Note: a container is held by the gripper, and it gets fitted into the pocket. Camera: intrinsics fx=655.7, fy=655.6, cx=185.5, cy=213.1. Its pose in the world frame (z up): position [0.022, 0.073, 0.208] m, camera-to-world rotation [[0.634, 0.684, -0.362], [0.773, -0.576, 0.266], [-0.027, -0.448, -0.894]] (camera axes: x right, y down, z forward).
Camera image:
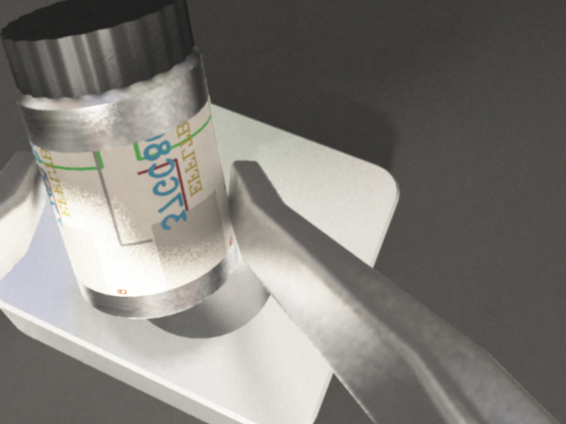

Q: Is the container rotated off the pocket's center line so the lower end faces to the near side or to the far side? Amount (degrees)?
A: 33.7 deg to the near side

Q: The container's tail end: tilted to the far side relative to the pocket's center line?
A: yes

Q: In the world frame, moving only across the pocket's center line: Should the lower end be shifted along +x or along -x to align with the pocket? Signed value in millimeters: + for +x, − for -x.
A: 0.6

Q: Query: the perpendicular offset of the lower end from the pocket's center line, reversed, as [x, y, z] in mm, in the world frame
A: [0.6, 13.2, 0.0]

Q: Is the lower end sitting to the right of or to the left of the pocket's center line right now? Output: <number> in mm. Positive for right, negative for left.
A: -11.3

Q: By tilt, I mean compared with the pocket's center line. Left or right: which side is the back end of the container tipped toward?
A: Left

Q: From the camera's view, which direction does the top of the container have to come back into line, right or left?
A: Right

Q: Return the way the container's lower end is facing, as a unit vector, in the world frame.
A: [0.52, -0.21, -0.83]

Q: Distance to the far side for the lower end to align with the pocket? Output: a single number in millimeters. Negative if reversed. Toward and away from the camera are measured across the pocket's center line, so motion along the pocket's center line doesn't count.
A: 7.0

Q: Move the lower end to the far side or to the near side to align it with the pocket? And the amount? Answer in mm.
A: 7.0 mm to the far side
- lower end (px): [160, 271]
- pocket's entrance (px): [199, 263]
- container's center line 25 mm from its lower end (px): [139, 191]
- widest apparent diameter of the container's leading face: 145 px
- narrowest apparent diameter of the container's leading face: 81 px
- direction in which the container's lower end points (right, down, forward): [0.19, 0.85, 0.49]
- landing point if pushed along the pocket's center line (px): [163, 289]
